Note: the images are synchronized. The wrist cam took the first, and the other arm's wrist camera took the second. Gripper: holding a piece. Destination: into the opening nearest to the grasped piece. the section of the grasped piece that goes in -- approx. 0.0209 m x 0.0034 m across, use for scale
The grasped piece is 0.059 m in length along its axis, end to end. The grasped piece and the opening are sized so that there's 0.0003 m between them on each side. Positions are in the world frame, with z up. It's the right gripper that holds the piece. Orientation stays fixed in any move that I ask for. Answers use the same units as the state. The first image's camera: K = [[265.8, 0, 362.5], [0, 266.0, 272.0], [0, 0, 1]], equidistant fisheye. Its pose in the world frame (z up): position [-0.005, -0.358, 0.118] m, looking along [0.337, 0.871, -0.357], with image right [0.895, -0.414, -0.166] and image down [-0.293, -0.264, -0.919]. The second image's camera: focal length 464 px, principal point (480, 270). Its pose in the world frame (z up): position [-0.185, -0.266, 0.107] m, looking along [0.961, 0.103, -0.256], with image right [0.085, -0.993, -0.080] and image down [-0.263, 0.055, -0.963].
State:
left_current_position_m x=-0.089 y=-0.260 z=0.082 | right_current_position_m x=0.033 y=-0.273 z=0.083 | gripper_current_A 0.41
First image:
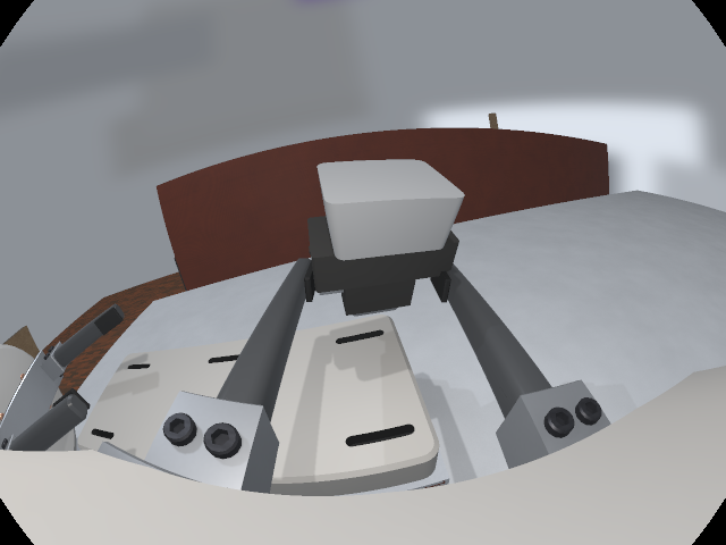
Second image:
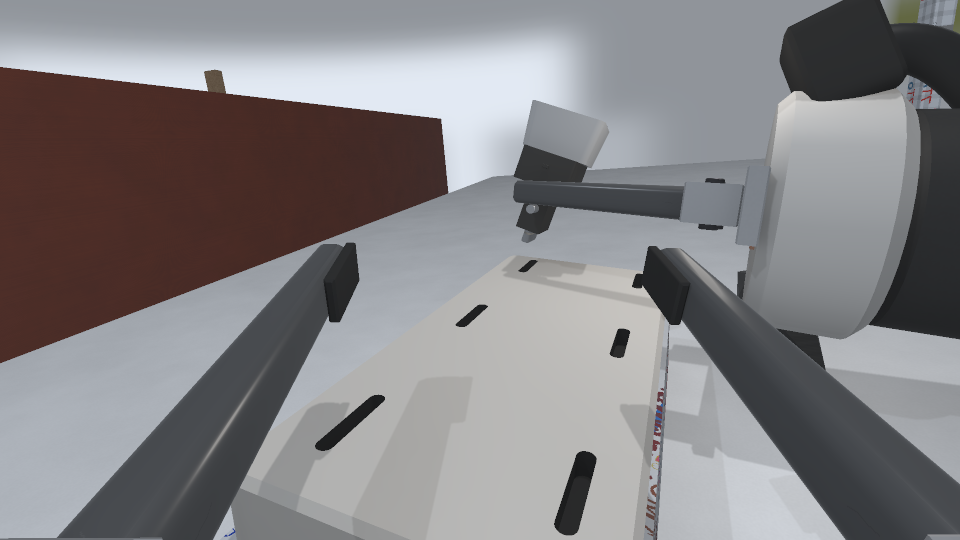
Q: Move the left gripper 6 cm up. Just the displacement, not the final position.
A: x=0.000 y=0.000 z=0.060
